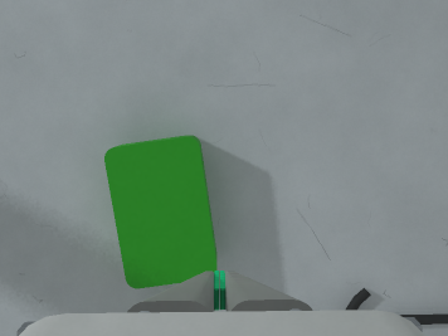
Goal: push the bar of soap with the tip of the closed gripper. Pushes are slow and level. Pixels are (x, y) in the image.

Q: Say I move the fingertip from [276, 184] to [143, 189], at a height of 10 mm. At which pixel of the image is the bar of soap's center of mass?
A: [164, 210]

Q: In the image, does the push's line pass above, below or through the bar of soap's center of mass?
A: Above it

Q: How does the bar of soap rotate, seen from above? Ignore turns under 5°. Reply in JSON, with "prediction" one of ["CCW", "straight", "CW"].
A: {"prediction": "CCW"}
